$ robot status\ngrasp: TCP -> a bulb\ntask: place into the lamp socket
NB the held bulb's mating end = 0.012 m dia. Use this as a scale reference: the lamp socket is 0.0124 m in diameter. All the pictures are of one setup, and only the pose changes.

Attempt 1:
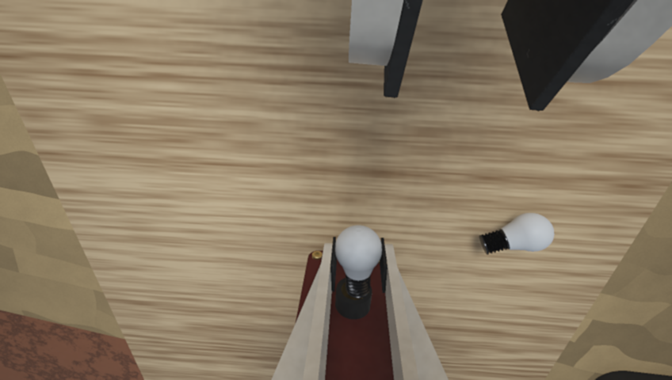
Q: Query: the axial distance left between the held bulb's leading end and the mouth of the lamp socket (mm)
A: 0.5

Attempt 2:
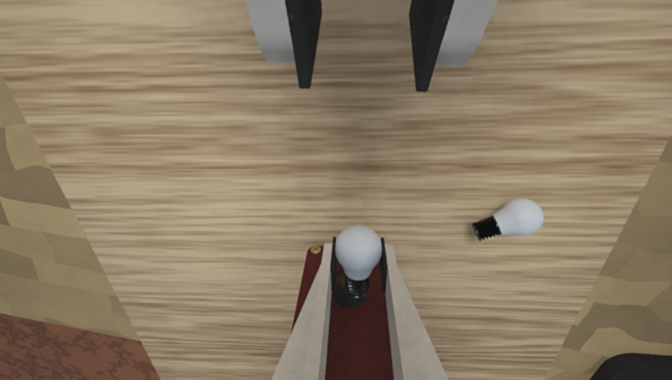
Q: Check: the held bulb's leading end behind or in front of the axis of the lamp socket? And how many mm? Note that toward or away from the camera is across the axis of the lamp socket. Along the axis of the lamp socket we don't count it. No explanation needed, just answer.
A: 7.1 mm in front
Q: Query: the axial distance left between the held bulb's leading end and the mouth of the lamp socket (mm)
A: 1.2

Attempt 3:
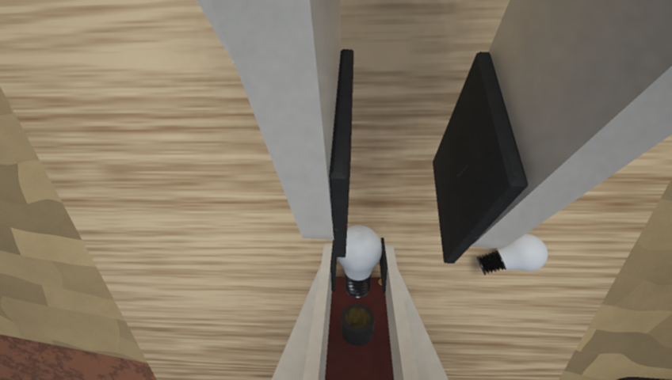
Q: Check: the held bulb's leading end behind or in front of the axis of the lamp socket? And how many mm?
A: 0.0 mm
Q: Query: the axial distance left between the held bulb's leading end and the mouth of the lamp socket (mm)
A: 20.2

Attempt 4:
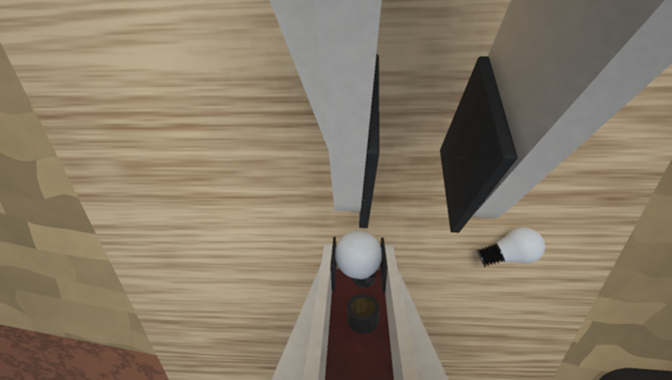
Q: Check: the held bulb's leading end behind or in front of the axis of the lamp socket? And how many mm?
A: 0.1 mm behind
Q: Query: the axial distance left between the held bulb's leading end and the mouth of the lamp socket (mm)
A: 21.6

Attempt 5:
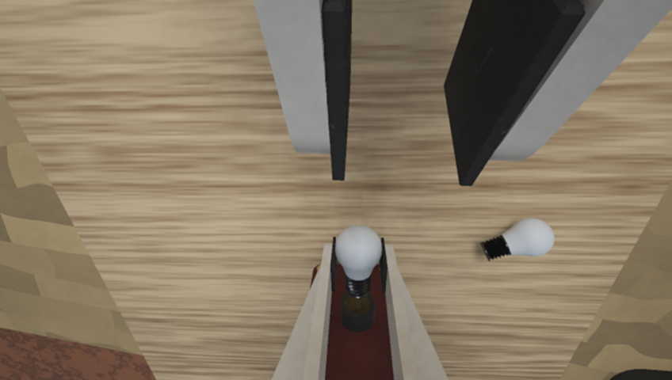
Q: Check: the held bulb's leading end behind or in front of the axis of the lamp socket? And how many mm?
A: 0.1 mm behind
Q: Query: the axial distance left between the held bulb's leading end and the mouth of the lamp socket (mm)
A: 9.3

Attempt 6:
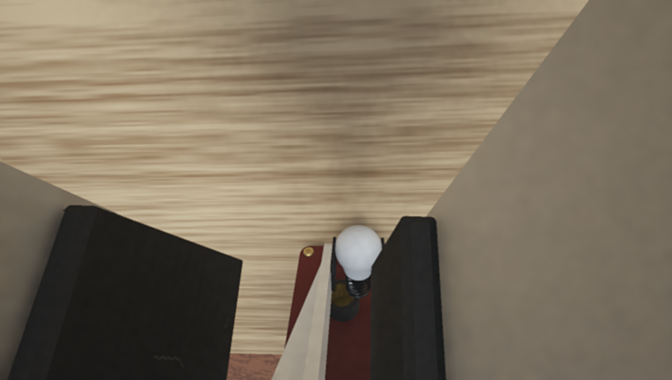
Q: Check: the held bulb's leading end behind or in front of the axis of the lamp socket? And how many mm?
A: 0.6 mm in front
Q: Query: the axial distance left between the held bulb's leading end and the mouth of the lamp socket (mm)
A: 5.4

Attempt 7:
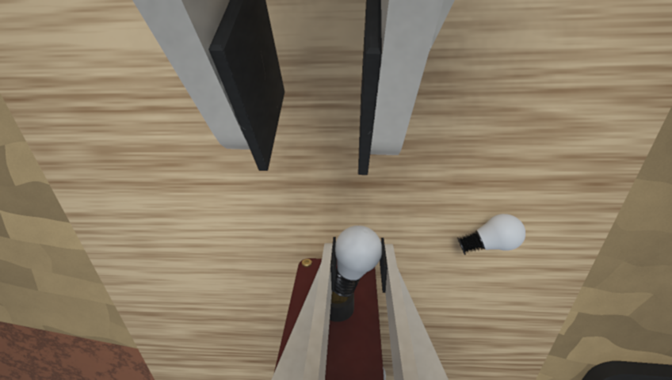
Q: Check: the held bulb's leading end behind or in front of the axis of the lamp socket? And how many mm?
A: 7.6 mm in front
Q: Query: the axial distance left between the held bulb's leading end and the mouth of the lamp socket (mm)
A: 12.8

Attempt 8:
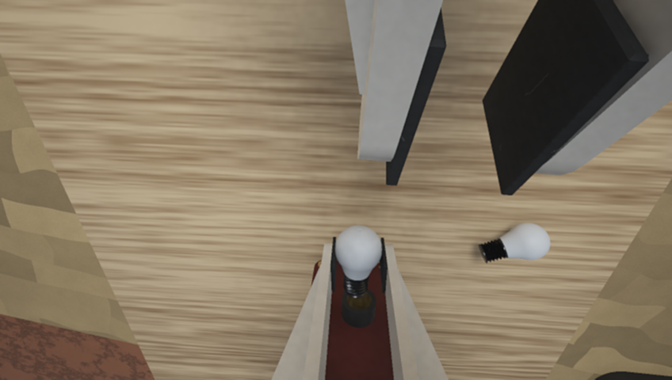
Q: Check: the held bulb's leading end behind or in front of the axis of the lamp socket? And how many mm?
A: 3.3 mm in front
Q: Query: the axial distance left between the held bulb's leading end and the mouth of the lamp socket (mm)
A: 10.7
